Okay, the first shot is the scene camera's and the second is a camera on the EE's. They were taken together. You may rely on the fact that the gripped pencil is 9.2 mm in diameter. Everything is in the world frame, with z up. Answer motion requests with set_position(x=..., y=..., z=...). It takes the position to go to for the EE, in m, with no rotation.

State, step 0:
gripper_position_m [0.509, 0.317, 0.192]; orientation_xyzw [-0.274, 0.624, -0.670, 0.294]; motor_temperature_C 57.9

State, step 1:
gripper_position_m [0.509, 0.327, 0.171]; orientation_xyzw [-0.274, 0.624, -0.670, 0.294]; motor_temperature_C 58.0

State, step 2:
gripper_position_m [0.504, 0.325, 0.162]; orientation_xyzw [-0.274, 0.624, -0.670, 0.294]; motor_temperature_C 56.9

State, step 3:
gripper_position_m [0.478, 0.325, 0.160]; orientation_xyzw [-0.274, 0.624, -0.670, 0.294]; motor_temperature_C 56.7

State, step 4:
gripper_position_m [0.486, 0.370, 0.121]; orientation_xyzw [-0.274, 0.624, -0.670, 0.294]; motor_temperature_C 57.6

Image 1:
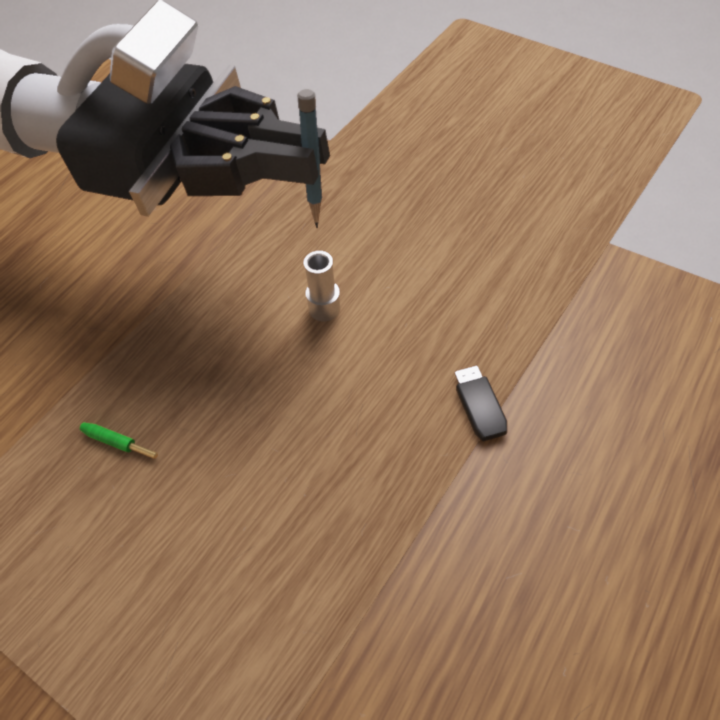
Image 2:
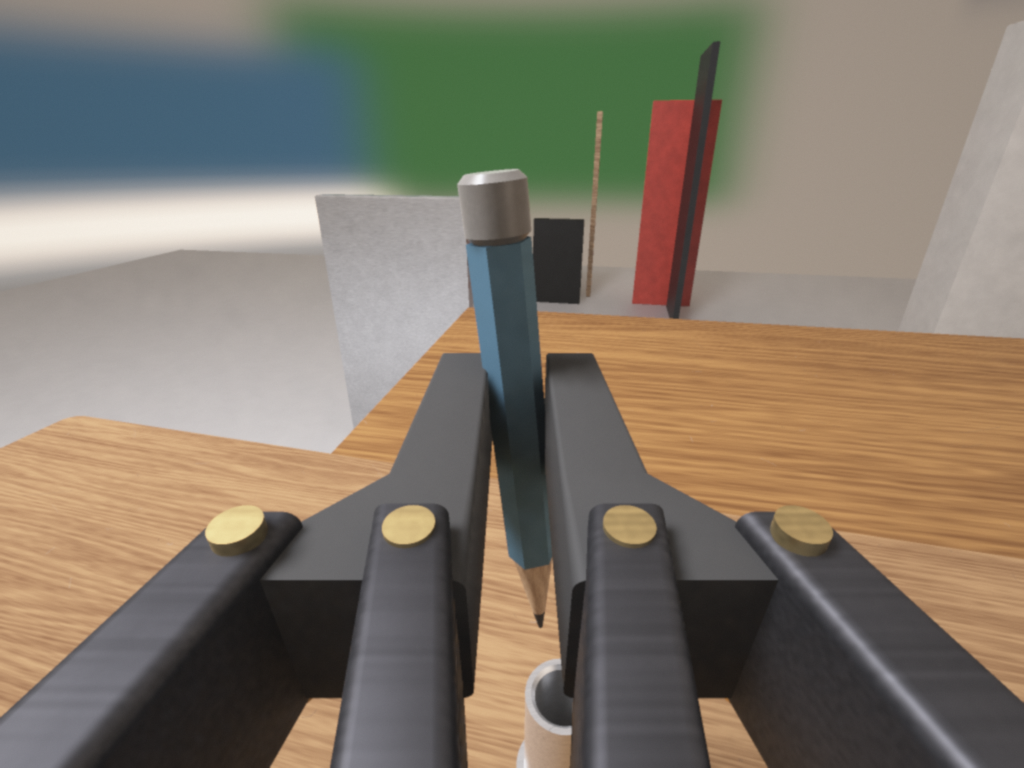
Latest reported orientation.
[-0.274, 0.624, -0.670, 0.294]

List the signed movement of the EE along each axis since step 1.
[-0.023, 0.043, -0.050]

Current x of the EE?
0.486 m
